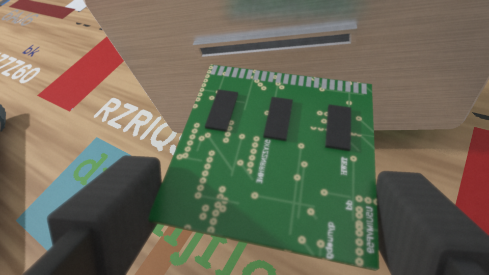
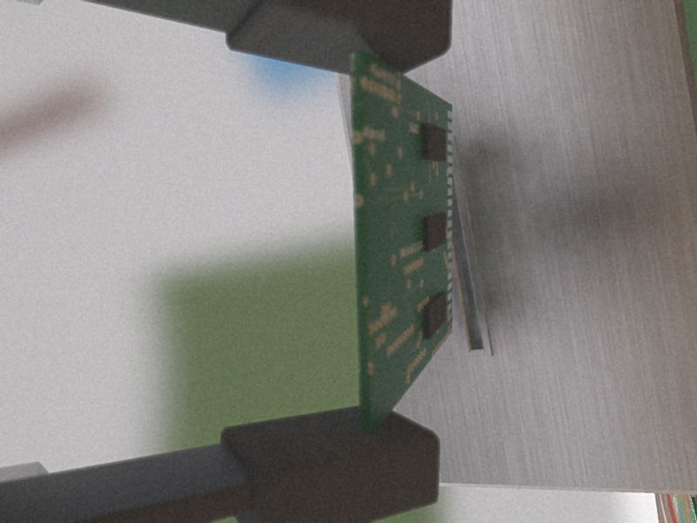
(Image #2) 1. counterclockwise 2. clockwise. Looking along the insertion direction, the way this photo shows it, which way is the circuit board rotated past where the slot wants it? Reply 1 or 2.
2
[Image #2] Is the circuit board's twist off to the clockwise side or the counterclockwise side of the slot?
clockwise
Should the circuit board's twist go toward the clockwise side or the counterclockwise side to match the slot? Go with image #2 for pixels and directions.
counterclockwise
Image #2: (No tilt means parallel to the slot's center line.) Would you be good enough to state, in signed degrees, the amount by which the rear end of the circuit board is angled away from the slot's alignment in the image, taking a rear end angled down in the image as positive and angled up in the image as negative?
+4°
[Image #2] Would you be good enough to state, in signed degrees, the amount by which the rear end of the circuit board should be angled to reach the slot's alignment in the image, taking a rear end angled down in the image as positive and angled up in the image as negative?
-4°
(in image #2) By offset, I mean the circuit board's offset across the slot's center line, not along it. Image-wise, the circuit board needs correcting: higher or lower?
Lower
